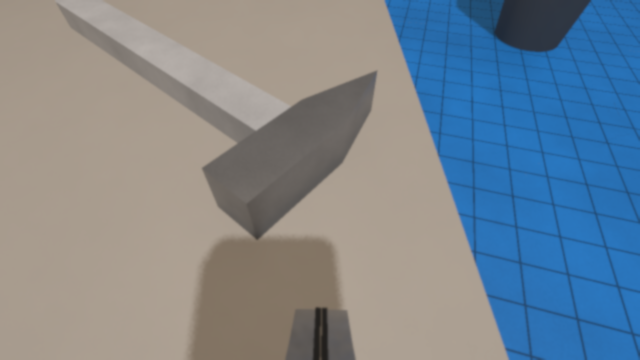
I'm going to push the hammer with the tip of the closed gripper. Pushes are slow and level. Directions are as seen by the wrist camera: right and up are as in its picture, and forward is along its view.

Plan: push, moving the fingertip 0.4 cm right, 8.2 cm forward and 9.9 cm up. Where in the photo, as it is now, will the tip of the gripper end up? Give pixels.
[328, 84]

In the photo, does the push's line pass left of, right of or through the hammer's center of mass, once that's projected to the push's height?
Right of it

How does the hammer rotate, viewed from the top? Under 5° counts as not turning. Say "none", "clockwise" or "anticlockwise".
anticlockwise

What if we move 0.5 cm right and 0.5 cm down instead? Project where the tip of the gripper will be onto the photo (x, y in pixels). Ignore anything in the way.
[335, 337]

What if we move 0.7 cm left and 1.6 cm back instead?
[294, 346]

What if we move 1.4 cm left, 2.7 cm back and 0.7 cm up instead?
[261, 341]
